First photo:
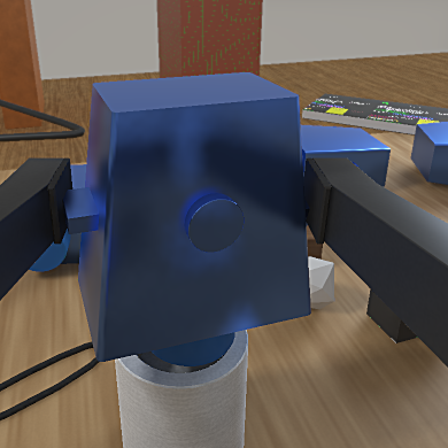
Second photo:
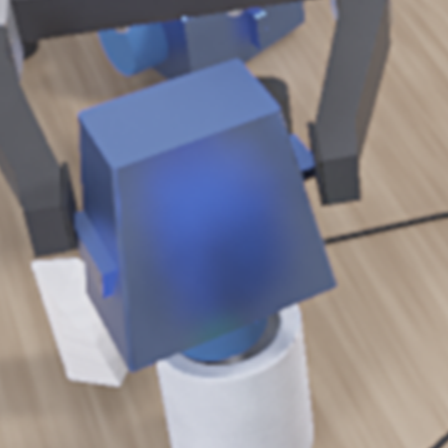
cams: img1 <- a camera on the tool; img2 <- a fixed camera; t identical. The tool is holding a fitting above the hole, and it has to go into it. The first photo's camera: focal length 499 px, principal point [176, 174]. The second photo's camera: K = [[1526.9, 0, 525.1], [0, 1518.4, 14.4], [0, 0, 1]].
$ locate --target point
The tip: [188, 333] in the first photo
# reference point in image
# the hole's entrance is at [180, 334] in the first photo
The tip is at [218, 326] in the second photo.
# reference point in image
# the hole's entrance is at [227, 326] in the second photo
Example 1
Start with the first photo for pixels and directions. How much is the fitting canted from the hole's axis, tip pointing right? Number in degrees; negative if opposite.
-1
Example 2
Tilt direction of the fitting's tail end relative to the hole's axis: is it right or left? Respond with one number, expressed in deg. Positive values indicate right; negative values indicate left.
1
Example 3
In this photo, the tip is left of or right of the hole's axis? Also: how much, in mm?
right, 2.2 mm
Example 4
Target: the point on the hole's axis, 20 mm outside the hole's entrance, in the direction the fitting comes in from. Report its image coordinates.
[179, 276]
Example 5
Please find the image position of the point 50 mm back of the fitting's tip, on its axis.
[190, 172]
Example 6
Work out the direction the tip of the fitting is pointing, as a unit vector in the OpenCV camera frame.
[0.00, 0.92, 0.40]
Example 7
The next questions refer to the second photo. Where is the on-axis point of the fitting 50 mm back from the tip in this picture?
[191, 178]
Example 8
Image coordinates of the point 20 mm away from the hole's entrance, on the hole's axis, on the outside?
[218, 269]
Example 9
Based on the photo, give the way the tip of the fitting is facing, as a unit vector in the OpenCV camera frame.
[0.02, 0.84, 0.54]
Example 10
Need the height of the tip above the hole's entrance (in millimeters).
0.4 mm
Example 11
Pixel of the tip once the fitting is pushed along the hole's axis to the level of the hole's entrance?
[218, 327]
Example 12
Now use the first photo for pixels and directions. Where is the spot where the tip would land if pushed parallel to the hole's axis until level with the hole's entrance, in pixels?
[188, 334]
